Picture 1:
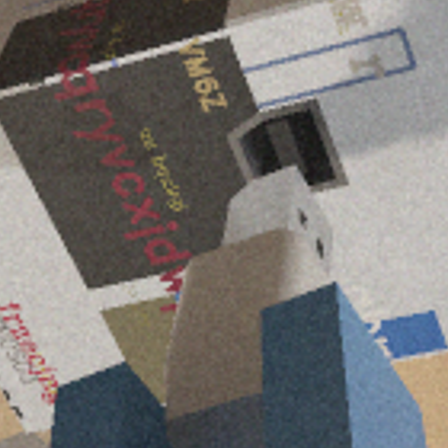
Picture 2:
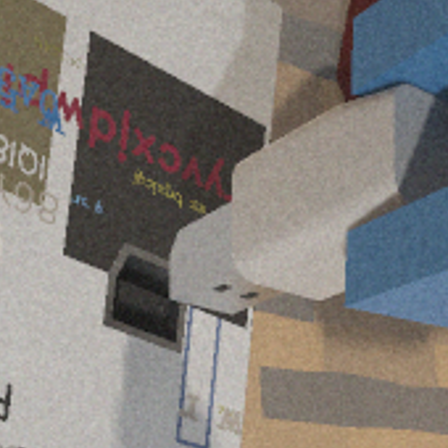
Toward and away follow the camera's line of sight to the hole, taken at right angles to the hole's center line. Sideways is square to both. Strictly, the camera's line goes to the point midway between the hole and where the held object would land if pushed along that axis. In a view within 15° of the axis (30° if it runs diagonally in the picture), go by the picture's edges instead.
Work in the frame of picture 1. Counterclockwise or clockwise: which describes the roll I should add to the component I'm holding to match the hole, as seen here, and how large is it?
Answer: Clockwise, 8°.
